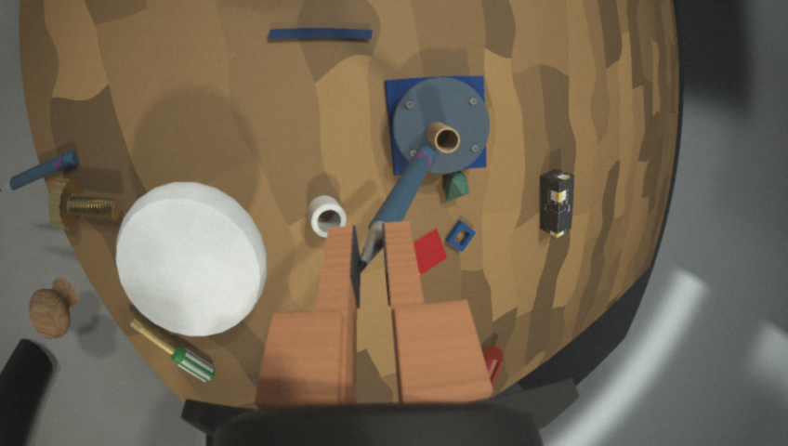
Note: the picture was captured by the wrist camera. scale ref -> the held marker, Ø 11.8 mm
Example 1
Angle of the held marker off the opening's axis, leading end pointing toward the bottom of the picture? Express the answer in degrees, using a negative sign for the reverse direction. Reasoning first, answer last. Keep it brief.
Leading end at [425, 154]
50 mm back along its center line: [405, 189]
If it were straight, that would be at [441, 174]
The difference has a component of 16.4 px toward the bottom of the picture
At about 1.88 px/mm, that's 16.4 / 1.88 = 8.7 mm
Its rear end leans asin(8.7 / 50) = 10° that way, so its leading end points toward the top of the picture
So: -10
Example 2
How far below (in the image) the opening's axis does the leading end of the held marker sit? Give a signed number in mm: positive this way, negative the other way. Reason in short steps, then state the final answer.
Leading end at [425, 154], opening at [447, 140]
Gap along the axis ≈ 4.9 mm
Pushed straight in, it lands at [424, 152]
Its miss has a component of 12.7 px toward the bottom of the picture
Scale that way ≈ 1.45 px/mm
Offset = 12.7 / 1.45 = 8.8 mm
So: 8.8
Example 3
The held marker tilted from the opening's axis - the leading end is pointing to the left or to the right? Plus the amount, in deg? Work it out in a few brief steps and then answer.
Leading end at [425, 154]
50 mm back along its center line: [405, 189]
If it were straight, that would be at [441, 174]
The difference has a component of 34.1 px to the left
At about 1.95 px/mm, that's 34.1 / 1.95 = 17.5 mm
Its rear end leans asin(17.5 / 50) = 20° that way, so its leading end points to the right
So: 20° right
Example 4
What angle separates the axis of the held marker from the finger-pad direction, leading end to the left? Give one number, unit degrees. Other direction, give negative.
-21
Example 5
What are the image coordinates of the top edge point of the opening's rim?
[447, 129]
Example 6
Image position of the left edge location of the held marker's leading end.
[418, 153]
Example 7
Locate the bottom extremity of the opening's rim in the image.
[447, 151]
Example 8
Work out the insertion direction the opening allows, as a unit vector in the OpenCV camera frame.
[-0.06, -0.42, 0.91]
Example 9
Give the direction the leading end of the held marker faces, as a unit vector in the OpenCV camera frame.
[0.30, -0.55, 0.78]
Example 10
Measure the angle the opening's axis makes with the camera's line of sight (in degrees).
16
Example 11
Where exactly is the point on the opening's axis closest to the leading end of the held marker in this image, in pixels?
[449, 141]
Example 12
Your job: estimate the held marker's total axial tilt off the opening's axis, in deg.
23
